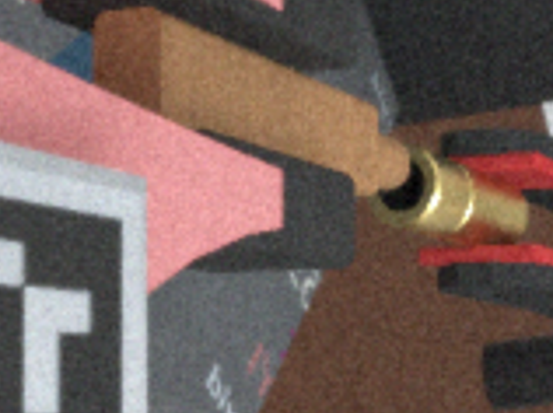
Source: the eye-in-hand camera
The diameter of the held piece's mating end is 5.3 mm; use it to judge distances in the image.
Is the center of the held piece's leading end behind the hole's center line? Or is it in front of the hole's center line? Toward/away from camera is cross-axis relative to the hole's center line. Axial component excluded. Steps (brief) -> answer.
Tip at (388, 164), hole at (401, 185)
Gap along the axis ≈ 10.7 mm
Pushed straight in, it lands at (439, 182)
Its miss has a component of 36.2 px toward the viewer
Scale that way ≈ 8.0 px/mm
Offset = 36.2 / 8.0 = 4.5 mm
Final answer: in front

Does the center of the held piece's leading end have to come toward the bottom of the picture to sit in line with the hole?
yes

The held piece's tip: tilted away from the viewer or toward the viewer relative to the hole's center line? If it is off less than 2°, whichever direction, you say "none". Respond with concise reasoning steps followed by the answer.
If it were straight, the held piece would be seen about 33° from end-on
It's seen about 33° from end-on
Its rear end leans 33 - 33 = 0°
Final answer: none

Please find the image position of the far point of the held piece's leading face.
(366, 157)

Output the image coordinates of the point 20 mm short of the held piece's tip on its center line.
(262, 119)

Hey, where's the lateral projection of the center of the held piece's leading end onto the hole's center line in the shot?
(346, 167)
